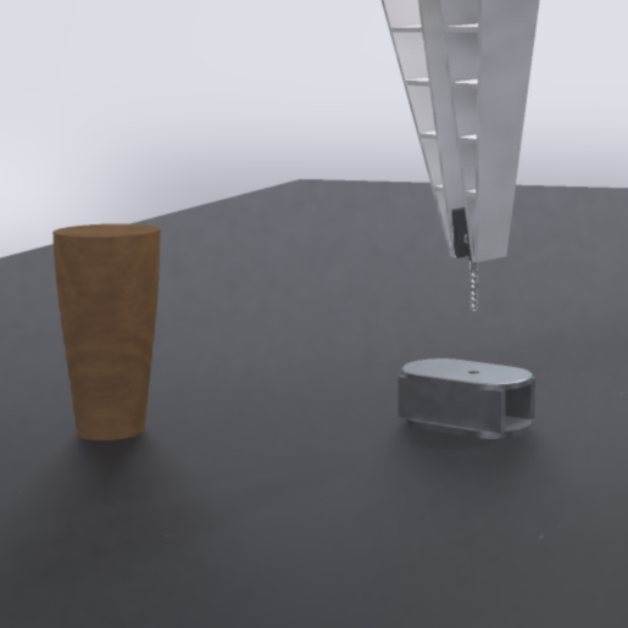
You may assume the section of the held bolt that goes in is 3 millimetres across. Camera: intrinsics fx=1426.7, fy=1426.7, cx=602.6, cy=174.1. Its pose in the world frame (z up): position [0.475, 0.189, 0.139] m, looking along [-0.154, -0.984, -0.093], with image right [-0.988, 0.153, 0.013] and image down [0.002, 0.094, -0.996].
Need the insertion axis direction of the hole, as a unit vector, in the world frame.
[0.00, 0.00, -1.00]
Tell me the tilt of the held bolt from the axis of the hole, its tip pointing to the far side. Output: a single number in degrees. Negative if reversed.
0
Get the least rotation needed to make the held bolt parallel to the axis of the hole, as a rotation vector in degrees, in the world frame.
[0, 0, 0]
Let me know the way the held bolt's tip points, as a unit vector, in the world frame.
[0.00, -0.01, -1.00]
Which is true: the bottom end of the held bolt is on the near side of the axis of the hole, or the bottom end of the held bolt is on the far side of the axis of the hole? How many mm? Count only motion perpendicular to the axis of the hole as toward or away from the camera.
0 mm
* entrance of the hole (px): [473, 372]
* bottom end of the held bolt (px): [473, 310]
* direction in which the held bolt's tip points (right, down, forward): [-0.02, 0.99, 0.10]
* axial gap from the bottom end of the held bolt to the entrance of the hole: 23 mm
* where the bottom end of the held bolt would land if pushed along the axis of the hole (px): [473, 372]
